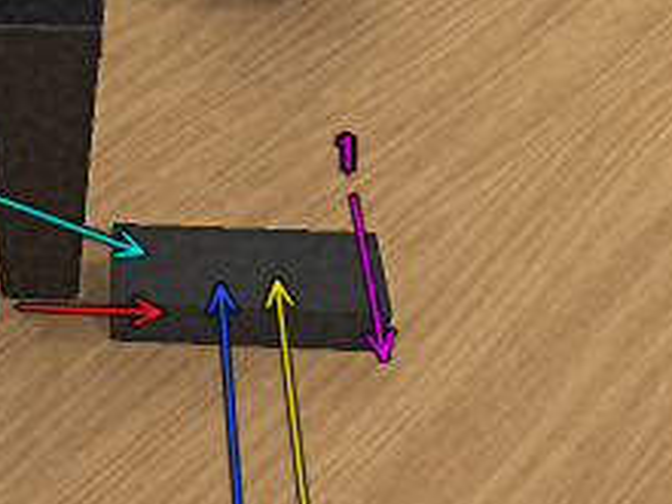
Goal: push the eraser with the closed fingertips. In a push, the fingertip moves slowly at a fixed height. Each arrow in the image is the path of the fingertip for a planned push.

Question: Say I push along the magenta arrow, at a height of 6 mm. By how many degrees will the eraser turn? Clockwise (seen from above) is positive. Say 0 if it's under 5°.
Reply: 48
